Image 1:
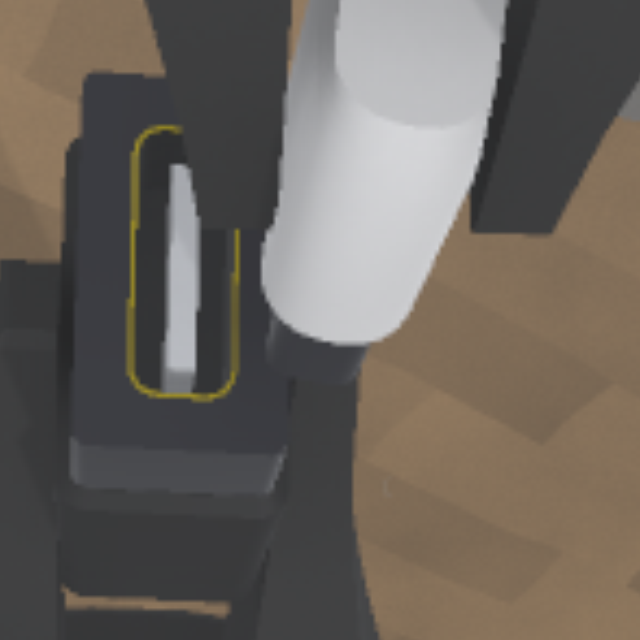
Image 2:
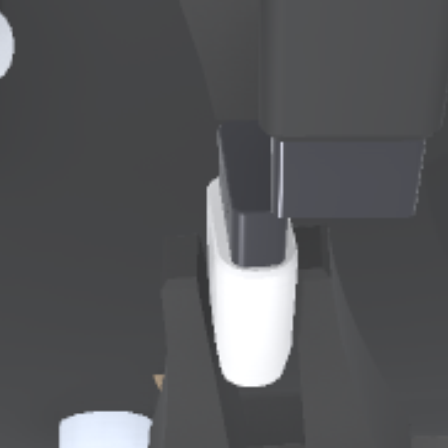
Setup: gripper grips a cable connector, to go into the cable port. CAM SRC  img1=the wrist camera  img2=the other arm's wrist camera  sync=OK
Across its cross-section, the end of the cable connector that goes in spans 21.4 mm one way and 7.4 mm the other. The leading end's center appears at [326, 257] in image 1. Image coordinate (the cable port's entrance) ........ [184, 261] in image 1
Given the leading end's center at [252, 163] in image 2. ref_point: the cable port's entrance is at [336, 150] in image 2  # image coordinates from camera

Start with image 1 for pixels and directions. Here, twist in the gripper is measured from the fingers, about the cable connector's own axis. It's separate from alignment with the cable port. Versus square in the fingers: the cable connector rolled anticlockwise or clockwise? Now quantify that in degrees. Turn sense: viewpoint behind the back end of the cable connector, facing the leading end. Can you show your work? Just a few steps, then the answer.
Across its leading end, its midline runs from [280, 249] to [372, 266]
Square in the fingers, that would run from [280, 254] to [372, 261]
So it's rolled about 7° clockwise
Answer: 7° clockwise
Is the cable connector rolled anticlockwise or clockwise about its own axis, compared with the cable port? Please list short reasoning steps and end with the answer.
Across its leading end, its midline runs from [280, 249] to [372, 266]
Matched to the cable port, that would run from [280, 254] to [372, 261]
So it's rolled about 7° clockwise
Answer: Clockwise
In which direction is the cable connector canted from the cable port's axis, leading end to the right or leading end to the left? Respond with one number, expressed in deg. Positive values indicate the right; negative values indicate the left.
-1
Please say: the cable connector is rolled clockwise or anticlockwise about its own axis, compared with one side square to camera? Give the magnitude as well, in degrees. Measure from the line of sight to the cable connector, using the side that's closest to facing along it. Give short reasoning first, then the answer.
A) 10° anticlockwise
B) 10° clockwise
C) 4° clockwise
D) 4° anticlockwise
Across its leading end, its midline runs from [280, 249] to [372, 266]
Square to the camera, that would run from [282, 241] to [370, 274]
So it's rolled about 10° anticlockwise
Answer: A
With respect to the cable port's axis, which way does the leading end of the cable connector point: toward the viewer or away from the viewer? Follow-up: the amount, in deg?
3° toward
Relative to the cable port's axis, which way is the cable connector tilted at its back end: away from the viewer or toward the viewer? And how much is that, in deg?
3° away
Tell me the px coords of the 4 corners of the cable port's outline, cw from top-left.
[138, 128], [236, 135], [231, 396], [131, 391]
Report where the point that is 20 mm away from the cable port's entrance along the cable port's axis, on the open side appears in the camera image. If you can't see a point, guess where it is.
[204, 117]
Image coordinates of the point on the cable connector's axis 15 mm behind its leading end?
[367, 142]
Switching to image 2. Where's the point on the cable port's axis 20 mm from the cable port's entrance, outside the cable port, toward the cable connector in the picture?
[328, 276]
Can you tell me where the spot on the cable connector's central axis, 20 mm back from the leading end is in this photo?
[249, 281]
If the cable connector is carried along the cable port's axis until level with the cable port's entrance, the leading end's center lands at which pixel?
[252, 150]
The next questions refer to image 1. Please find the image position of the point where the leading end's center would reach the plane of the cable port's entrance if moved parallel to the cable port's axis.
[323, 269]
